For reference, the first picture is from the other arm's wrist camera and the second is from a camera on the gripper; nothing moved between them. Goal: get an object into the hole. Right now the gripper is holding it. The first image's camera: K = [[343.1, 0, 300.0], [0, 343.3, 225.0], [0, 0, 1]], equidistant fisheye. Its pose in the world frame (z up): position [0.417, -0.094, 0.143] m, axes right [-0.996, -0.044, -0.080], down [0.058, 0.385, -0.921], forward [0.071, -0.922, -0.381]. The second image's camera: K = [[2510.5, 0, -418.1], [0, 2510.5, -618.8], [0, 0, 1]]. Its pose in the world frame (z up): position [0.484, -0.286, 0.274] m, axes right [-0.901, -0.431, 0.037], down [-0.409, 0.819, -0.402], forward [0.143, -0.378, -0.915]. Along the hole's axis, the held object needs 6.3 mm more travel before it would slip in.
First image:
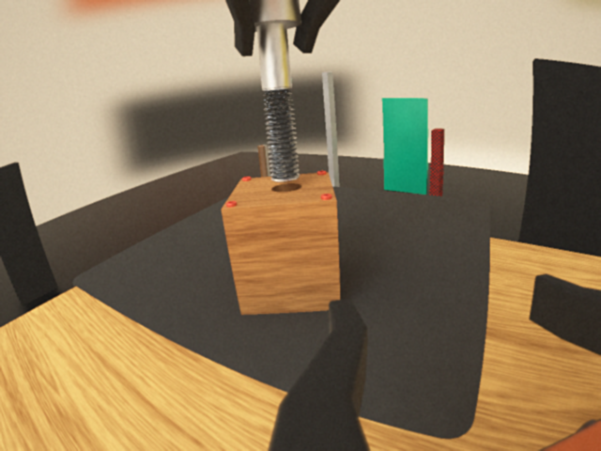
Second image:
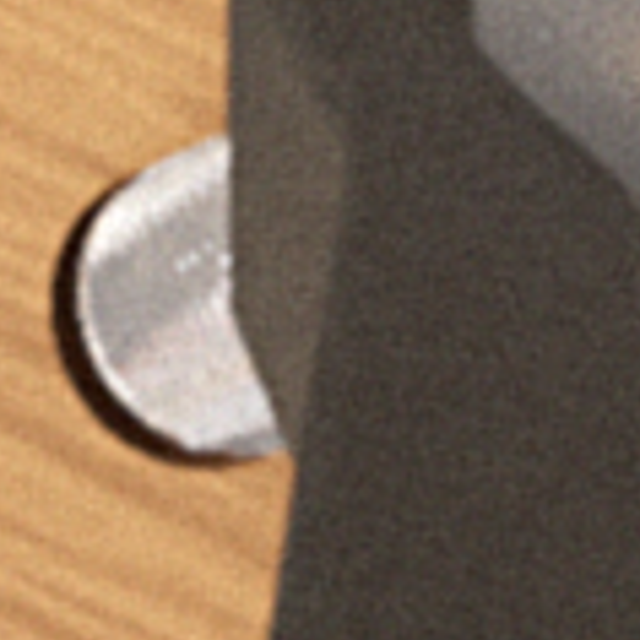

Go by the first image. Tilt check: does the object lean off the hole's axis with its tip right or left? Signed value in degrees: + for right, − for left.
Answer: -0.1
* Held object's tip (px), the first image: x=285, y=178
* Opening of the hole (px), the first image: x=286, y=187
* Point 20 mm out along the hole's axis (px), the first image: x=283, y=159
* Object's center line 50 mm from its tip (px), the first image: x=278, y=105
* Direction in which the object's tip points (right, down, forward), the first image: [0.08, 0.92, 0.38]
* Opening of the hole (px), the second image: x=191, y=315
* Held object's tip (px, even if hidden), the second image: x=212, y=302
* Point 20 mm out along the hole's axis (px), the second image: x=269, y=296
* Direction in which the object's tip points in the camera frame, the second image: [-0.04, 0.40, 0.91]
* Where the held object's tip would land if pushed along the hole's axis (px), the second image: x=189, y=307
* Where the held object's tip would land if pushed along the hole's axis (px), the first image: x=286, y=187
